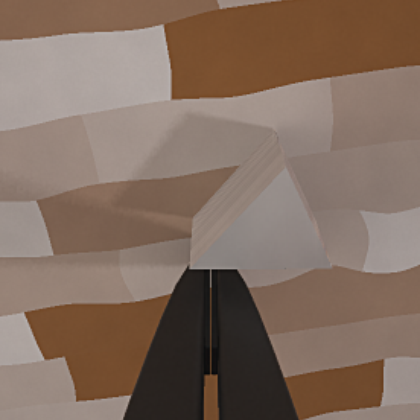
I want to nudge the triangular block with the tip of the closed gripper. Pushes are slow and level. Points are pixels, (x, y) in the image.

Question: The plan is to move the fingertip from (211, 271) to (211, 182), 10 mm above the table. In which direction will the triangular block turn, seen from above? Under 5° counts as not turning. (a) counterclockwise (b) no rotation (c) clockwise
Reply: c

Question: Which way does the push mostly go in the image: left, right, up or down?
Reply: up
